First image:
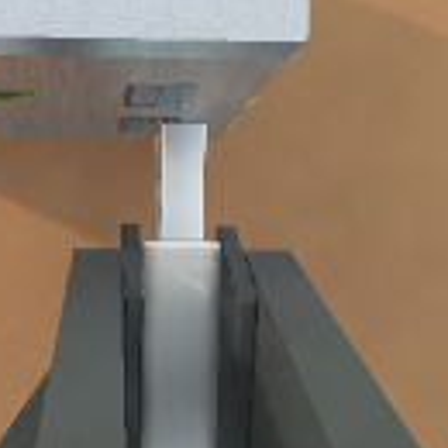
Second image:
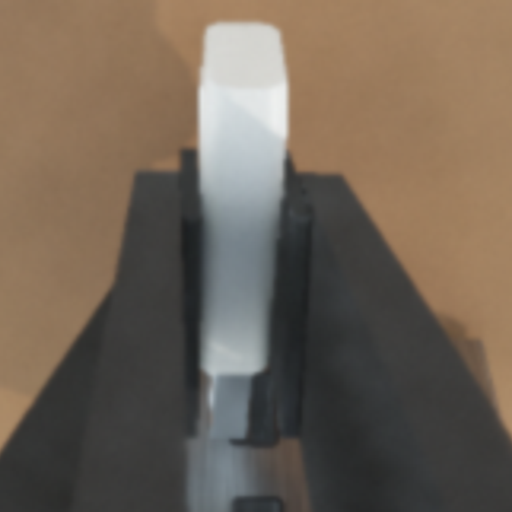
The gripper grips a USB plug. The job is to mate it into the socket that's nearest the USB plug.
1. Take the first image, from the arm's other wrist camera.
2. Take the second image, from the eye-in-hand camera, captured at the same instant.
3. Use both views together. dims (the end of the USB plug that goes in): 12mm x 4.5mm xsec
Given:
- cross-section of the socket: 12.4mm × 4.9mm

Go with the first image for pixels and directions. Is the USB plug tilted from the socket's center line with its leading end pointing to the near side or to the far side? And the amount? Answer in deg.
0 degrees
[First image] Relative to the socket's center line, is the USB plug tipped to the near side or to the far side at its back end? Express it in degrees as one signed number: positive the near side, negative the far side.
0
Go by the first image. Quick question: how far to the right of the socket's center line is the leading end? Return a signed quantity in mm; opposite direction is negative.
3.4
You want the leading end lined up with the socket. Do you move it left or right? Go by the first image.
Left
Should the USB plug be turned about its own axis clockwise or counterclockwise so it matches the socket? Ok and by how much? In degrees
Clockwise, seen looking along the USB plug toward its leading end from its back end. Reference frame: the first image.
1 degree clockwise
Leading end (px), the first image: (180, 128)
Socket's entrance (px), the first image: (148, 125)
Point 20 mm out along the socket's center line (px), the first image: (146, 315)
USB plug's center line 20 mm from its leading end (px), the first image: (177, 317)
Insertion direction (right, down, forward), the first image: [0.01, -0.99, -0.12]
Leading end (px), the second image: (226, 405)
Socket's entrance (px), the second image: (253, 407)
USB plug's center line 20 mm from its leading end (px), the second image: (233, 280)
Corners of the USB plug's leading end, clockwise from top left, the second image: (207, 372), (242, 372), (246, 440), (209, 440)
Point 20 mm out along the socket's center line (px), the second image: (261, 283)
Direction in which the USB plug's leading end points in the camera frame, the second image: [-0.03, 0.75, 0.66]
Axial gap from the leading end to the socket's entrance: 0.2 mm
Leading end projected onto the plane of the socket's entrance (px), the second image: (226, 406)
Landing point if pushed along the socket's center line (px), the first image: (180, 126)
